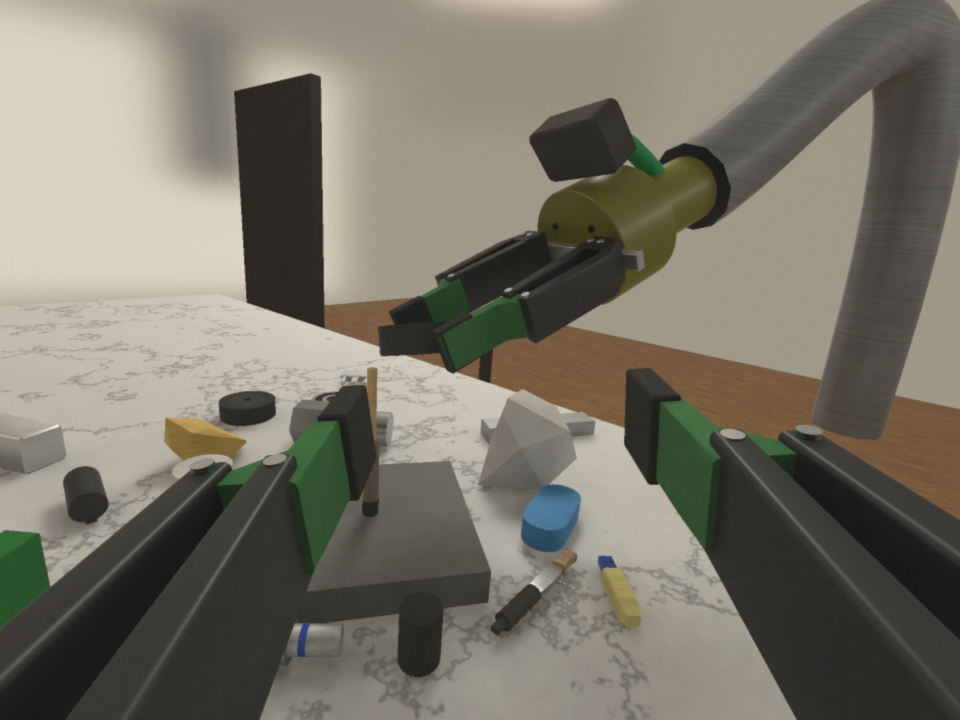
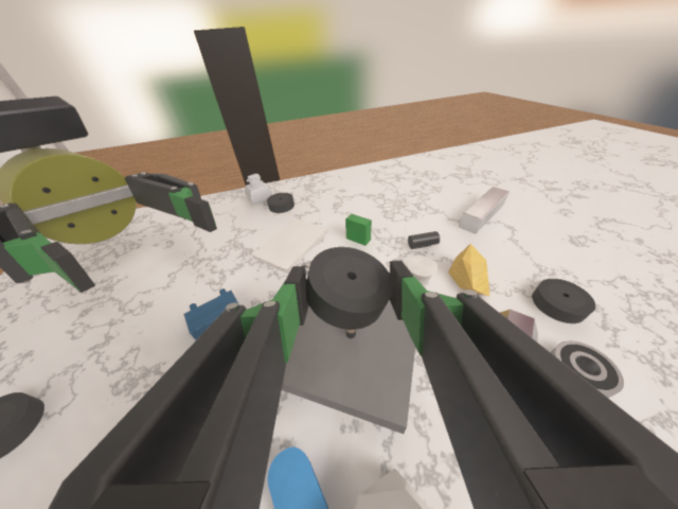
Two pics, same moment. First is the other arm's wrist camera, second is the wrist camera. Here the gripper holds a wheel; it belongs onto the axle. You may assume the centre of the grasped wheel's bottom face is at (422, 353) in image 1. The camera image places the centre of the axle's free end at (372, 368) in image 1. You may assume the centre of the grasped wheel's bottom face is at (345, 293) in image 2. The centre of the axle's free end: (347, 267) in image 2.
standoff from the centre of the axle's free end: 7.0 mm
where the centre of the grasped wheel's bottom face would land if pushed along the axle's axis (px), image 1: (422, 364)
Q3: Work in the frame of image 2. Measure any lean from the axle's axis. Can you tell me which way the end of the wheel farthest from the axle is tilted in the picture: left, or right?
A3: Right
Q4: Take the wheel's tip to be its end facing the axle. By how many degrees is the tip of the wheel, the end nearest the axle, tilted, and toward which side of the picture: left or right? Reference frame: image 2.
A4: 15.5° to the left
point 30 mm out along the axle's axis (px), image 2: (345, 234)
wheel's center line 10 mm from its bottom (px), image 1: (421, 336)
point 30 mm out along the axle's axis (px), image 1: (373, 315)
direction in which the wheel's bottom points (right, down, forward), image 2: [-0.21, 0.72, 0.66]
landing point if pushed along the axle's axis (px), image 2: (345, 300)
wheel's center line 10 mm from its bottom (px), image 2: (348, 283)
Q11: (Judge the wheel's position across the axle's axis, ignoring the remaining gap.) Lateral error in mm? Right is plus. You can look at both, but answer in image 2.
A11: -2.7 mm
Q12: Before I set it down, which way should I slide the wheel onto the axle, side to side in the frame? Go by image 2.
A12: Right
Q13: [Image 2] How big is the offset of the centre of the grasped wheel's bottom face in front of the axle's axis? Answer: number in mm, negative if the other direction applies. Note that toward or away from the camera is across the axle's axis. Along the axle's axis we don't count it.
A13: 29.7
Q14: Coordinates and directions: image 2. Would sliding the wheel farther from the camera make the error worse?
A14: No
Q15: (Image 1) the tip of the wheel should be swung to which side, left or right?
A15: left
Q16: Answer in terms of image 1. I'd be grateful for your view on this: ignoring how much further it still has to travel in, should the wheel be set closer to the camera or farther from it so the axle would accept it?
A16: closer
